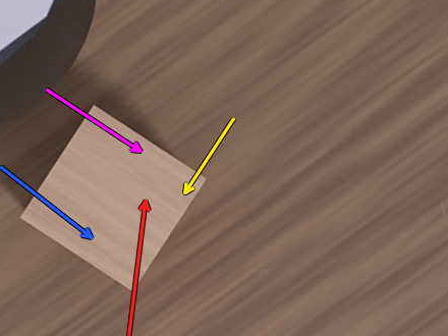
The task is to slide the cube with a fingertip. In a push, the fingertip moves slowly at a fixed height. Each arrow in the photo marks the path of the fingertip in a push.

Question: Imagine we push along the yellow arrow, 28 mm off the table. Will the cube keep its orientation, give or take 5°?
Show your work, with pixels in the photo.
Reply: The push goes from (233, 119) to (185, 192).
In the photo, it goes mostly down.
The center of mass is at (112, 198).
The push's line passes right of the center of mass.
Pushing down, right of the center of mass, turns it clockwise.
Answer: No.
